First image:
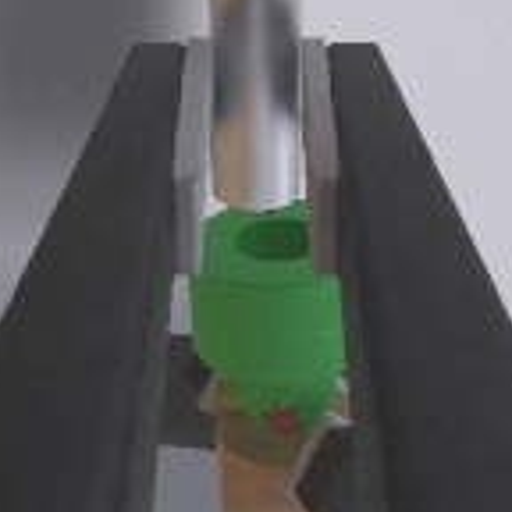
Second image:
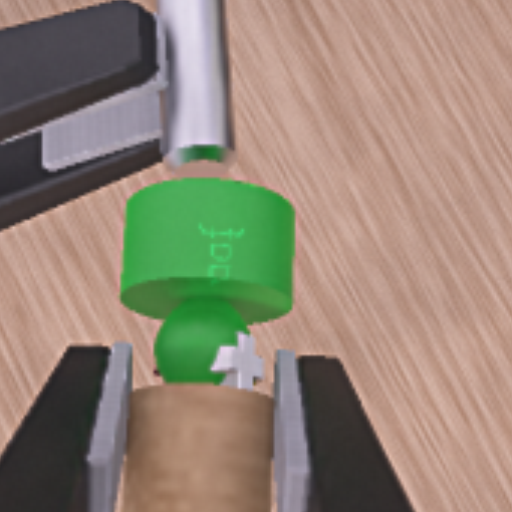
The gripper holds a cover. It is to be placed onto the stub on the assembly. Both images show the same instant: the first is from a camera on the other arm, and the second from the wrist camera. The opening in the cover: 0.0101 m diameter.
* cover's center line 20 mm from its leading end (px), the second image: (203,368)
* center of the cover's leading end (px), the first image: (278,239)
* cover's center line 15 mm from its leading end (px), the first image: (285,355)
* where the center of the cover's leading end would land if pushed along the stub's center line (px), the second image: (207,159)
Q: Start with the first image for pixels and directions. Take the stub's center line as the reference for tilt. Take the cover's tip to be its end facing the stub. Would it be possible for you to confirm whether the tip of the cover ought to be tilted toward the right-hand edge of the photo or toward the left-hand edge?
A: It ought to be tilted toward the right-hand edge.
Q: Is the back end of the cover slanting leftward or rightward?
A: It slants rightward.
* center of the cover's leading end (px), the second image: (210,209)
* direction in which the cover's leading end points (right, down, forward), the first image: [-0.05, -0.95, -0.31]
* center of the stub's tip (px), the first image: (255,198)
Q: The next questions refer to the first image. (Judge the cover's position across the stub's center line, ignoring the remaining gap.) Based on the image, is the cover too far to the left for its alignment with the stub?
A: No
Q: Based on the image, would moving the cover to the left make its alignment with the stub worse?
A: No
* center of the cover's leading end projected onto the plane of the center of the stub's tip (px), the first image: (279,187)
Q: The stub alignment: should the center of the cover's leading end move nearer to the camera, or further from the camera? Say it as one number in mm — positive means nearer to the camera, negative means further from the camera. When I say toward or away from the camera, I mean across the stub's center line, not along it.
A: +2.5
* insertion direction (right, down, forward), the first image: [0.00, -0.92, -0.39]
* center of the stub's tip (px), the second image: (200,170)
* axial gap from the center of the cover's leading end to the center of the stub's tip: 6.7 mm
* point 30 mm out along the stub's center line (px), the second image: (214,401)
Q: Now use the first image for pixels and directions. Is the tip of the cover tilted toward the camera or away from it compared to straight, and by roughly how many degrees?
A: Away from the camera, 5.0°
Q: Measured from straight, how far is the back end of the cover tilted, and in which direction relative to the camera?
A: 5.0°, toward the camera
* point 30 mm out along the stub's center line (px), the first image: (255,420)
